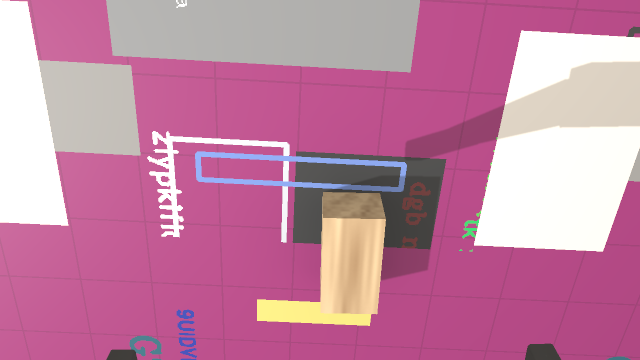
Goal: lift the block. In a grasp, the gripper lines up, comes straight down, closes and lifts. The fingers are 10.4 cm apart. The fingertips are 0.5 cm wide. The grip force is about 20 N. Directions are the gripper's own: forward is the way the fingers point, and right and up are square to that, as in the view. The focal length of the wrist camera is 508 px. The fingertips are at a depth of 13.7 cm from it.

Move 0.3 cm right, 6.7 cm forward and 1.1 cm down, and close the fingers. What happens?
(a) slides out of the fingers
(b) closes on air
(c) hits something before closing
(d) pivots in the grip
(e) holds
e

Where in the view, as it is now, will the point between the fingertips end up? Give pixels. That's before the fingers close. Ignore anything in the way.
[335, 251]

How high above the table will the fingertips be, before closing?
1.1 cm

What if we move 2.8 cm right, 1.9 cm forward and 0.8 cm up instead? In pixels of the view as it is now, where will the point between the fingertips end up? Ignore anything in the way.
[425, 288]

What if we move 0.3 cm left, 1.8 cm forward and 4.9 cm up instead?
[316, 162]

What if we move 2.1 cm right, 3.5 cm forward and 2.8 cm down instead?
[389, 339]

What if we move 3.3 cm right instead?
[455, 354]
